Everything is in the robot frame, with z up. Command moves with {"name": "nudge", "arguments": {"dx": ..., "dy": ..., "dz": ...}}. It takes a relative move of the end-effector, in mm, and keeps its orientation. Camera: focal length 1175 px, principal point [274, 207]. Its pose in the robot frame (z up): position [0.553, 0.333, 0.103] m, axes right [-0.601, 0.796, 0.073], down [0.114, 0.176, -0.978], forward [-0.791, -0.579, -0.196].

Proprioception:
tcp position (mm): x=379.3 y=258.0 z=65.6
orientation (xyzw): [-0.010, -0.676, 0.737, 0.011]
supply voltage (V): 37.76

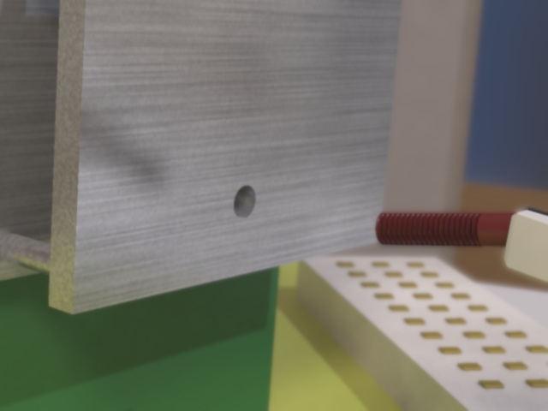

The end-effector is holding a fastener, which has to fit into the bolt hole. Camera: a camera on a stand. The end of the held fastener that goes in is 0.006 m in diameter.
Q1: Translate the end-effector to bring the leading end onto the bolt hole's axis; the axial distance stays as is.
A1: {"name": "nudge", "arguments": {"dx": 4.9, "dy": -0.1, "dz": 0.4}}
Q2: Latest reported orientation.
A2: [-0.010, -0.676, 0.737, 0.011]
